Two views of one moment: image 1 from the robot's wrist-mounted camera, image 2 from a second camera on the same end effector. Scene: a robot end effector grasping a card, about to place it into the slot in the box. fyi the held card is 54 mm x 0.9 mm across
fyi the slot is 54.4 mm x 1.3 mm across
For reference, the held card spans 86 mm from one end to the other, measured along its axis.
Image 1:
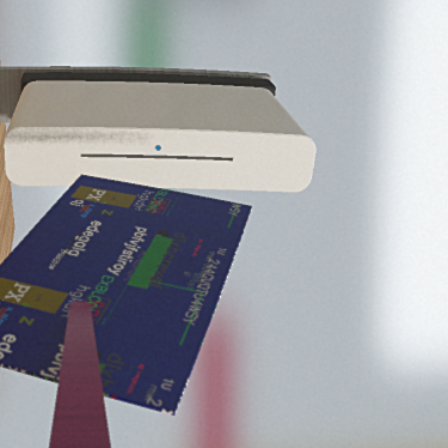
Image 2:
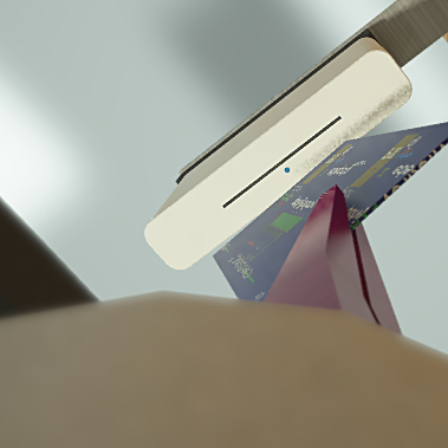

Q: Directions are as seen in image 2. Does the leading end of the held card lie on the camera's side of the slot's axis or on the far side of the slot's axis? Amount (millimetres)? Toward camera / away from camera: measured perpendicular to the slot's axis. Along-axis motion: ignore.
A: Far side, 1.0 mm
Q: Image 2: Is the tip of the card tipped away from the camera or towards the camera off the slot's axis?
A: Away
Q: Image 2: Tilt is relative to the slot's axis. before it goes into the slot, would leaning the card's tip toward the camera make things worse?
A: no
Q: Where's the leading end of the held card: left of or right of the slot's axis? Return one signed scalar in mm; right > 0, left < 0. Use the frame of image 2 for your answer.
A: 3.0
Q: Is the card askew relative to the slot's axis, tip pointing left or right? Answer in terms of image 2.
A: Left
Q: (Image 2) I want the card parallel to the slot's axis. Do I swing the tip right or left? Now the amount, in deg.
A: Right, 10 degrees
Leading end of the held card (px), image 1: (164, 189)
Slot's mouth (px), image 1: (157, 156)
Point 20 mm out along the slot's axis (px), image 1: (162, 179)
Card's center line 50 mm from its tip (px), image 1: (107, 280)
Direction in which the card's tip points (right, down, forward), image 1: [0.38, -0.55, 0.75]
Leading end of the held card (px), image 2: (282, 197)
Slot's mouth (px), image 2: (281, 162)
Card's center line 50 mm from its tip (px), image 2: (320, 204)
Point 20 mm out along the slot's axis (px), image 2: (276, 178)
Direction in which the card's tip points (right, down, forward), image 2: [-0.26, 0.06, 0.96]
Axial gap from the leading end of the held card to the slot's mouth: 35.1 mm
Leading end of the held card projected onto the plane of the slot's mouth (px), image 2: (288, 167)
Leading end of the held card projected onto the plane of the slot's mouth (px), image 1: (155, 148)
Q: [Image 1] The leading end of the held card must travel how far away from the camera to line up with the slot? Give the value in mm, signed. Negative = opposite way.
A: 3.1
